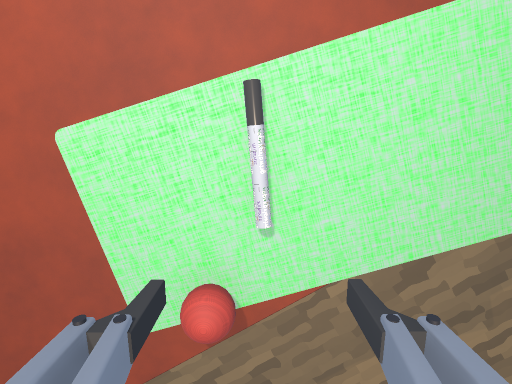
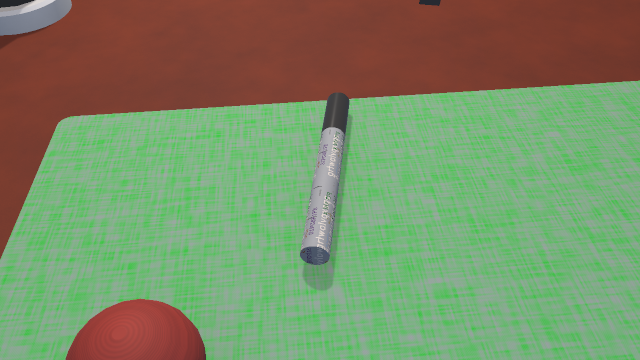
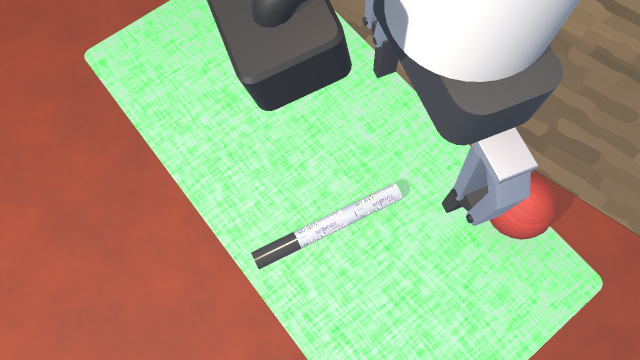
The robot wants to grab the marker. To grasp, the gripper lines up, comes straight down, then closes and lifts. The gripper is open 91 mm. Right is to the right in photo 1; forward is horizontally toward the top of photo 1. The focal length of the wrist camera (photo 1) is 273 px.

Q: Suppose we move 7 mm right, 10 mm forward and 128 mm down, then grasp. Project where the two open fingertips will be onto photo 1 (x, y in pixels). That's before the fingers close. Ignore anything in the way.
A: [215, 208] and [310, 207]

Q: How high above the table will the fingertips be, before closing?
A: 22 mm

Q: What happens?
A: The fingers miss it, and close on air.

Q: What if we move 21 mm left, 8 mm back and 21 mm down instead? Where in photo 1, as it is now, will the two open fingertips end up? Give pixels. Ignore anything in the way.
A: [142, 284] and [299, 284]

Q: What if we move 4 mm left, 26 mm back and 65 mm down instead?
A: [189, 275] and [310, 275]

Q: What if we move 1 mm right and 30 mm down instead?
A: [183, 264] and [332, 264]

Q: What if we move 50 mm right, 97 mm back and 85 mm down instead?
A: [261, 339] and [365, 339]

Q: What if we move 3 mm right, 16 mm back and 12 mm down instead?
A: [179, 306] and [343, 306]

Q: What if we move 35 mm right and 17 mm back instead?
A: [235, 321] and [413, 321]
